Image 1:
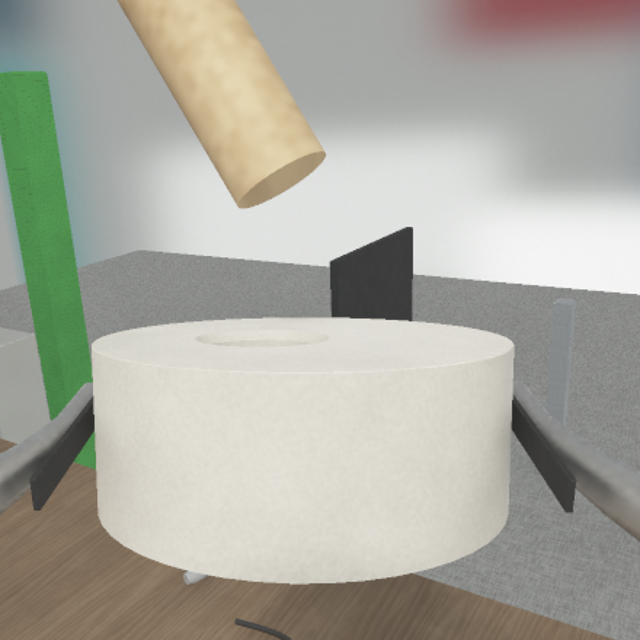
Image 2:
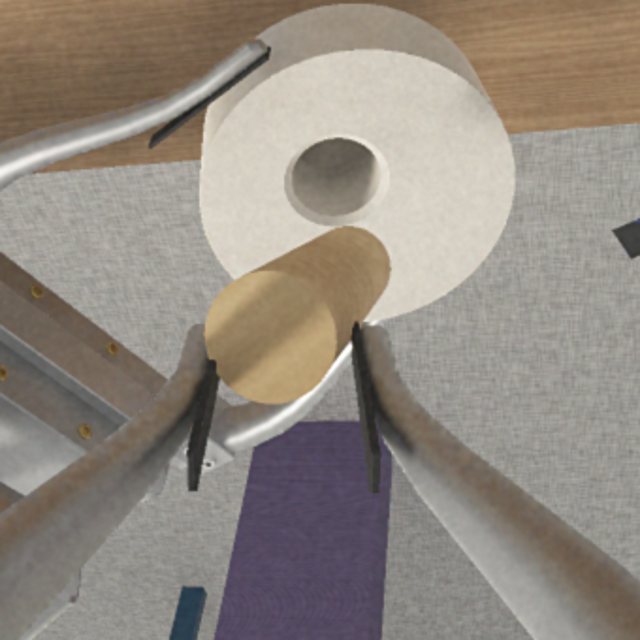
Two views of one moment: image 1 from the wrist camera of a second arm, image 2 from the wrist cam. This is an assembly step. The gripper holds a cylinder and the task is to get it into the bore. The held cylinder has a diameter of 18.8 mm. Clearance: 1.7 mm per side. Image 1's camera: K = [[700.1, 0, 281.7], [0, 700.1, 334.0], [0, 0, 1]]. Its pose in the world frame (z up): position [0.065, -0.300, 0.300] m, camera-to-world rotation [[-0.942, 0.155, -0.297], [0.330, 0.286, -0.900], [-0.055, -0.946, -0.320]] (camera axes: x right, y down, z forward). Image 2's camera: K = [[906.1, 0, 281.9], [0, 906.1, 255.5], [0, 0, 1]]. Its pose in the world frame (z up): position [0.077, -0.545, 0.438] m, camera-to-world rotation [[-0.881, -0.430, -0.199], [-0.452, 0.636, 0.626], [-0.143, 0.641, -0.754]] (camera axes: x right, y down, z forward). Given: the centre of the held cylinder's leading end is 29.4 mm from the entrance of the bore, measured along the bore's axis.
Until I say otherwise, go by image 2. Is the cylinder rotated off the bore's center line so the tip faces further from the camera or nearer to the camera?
further

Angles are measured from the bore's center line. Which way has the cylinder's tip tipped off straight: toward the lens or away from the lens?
Away from the lens, by 30°.

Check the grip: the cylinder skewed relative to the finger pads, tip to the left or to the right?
right

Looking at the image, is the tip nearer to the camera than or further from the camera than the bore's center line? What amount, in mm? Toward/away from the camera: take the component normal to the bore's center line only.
5.2 mm further

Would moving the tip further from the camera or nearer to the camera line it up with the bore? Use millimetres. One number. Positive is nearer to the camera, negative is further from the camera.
5.2

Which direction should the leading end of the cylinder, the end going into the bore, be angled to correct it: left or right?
left

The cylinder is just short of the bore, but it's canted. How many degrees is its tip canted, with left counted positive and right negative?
-9°
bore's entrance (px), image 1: [262, 337]
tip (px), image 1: [282, 181]
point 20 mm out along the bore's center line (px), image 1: [261, 233]
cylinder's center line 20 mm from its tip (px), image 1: [227, 88]
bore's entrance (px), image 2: [336, 181]
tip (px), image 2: [348, 268]
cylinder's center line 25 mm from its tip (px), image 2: [330, 283]
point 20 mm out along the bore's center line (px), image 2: [344, 225]
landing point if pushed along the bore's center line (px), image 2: [337, 200]
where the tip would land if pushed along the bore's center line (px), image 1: [282, 339]
